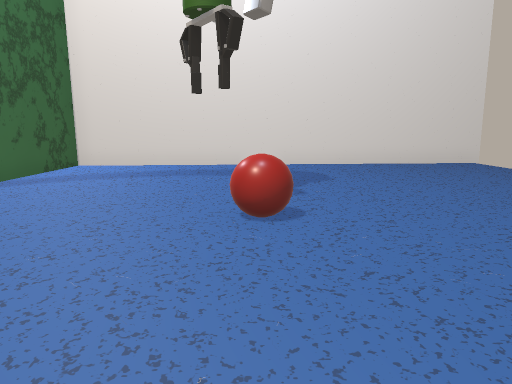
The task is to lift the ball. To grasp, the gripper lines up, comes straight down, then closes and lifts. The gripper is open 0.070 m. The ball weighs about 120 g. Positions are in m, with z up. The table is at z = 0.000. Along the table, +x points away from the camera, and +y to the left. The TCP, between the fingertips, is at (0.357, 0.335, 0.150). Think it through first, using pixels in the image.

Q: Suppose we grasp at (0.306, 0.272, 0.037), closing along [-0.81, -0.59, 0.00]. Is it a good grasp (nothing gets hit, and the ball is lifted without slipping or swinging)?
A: Open fingertips: (241, 177) and (274, 182)
Their height above the table: 0.037 m
Way in: a finger hits the ball at (271, 156).
Answer: No.
